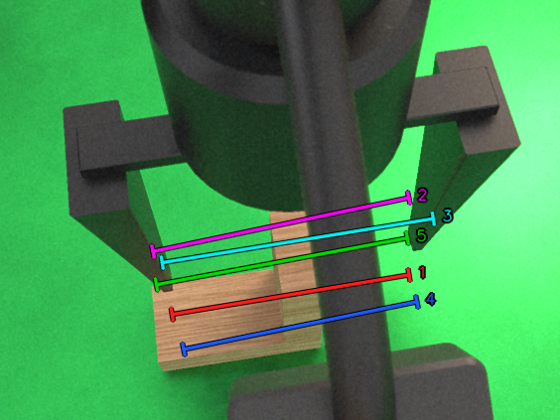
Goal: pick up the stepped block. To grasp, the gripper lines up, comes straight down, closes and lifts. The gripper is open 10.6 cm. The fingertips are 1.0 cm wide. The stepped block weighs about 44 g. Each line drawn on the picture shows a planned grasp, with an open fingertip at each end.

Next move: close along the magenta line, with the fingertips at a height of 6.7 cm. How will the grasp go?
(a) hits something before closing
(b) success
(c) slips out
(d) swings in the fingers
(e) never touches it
b
